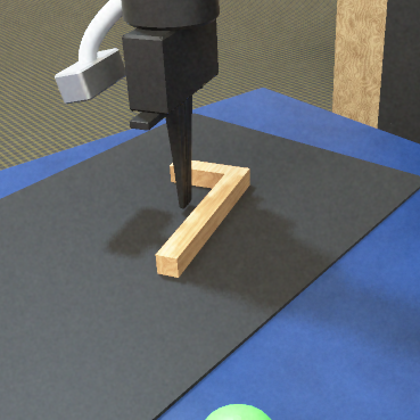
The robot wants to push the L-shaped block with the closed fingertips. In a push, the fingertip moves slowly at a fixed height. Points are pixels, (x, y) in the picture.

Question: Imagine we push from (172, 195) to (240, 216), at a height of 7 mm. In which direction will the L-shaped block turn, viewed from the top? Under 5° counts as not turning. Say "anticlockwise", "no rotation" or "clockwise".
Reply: no rotation
